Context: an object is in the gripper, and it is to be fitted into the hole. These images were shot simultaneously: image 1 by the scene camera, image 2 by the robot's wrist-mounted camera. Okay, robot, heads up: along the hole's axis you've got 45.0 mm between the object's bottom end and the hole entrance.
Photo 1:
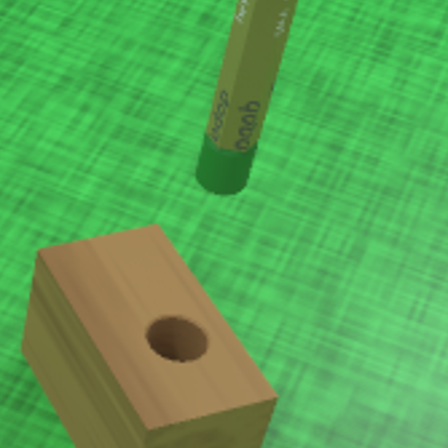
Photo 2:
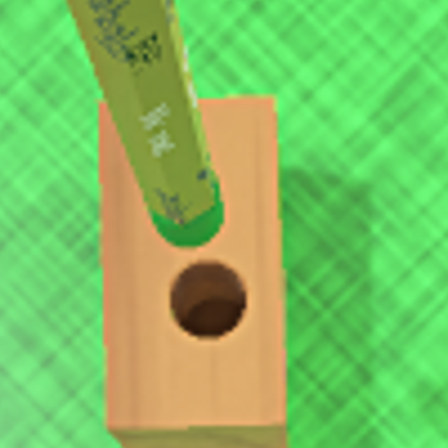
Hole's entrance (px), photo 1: (177, 337)
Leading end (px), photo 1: (220, 181)
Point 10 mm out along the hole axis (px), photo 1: (186, 306)
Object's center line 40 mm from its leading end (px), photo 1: (263, 17)
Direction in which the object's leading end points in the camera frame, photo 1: [-0.06, 0.69, 0.73]
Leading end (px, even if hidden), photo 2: (188, 214)
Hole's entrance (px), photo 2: (207, 299)
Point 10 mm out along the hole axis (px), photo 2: (203, 284)
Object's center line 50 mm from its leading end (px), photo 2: (145, 74)
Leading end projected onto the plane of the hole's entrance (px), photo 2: (211, 295)
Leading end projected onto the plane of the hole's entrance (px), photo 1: (178, 334)
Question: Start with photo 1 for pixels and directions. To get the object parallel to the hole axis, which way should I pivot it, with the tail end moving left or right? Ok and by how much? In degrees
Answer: 0°
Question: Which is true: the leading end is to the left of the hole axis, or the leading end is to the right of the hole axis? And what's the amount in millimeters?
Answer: 0 mm
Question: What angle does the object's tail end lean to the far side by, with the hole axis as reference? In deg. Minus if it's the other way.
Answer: 0
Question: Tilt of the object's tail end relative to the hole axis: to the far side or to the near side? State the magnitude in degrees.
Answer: 0°
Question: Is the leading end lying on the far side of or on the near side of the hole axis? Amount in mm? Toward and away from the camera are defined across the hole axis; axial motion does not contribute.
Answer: Far side, 1 mm
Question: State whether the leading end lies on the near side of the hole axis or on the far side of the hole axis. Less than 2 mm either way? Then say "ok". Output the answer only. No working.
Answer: ok
